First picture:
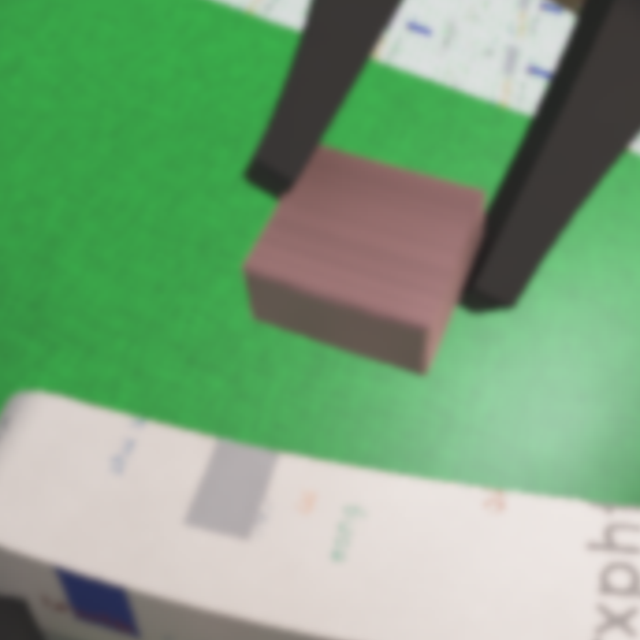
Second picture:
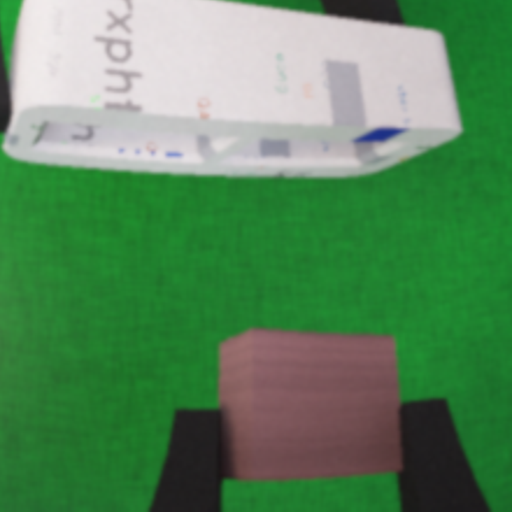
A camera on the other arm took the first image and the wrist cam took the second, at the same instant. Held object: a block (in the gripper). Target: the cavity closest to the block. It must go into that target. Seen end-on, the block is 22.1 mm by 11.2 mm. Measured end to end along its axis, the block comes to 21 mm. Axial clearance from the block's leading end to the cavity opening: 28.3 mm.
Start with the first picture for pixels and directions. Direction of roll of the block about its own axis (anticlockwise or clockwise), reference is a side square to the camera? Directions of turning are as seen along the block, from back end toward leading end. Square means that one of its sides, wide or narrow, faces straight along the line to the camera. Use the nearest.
clockwise
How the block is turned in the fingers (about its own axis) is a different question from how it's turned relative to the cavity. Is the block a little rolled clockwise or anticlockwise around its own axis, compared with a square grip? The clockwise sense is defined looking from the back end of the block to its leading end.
clockwise
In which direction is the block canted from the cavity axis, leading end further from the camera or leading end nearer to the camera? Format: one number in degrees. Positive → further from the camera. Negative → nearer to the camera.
13
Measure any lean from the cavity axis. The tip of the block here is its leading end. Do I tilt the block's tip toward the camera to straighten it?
Yes.
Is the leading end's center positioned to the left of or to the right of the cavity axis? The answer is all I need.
right
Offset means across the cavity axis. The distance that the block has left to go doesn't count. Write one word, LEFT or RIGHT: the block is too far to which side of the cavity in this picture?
RIGHT
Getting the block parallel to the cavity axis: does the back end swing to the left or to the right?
left
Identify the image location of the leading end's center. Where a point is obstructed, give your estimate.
(333, 326)
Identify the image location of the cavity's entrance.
(223, 523)
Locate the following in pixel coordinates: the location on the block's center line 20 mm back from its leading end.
(397, 196)
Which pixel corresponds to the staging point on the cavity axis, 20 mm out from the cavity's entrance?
(279, 372)
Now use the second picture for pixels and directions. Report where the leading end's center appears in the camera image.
(307, 339)
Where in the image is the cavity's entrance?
(314, 154)
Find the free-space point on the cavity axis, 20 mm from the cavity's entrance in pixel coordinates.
(327, 282)
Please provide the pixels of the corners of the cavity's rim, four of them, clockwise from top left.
(226, 162), (262, 141), (400, 144), (355, 165)
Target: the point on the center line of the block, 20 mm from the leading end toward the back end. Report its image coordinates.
(311, 473)
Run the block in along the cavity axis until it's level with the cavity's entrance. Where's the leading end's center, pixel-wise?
(290, 154)
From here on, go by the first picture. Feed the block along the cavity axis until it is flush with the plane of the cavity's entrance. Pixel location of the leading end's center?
(263, 535)
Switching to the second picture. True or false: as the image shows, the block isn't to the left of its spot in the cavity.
False
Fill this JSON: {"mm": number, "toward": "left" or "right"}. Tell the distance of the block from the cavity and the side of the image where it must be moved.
{"mm": 4, "toward": "right"}
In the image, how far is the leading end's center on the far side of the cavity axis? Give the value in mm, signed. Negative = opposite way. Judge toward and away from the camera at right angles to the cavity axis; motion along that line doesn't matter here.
-2
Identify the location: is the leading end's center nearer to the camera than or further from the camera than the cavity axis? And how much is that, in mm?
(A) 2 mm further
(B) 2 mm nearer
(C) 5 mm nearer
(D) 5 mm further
B
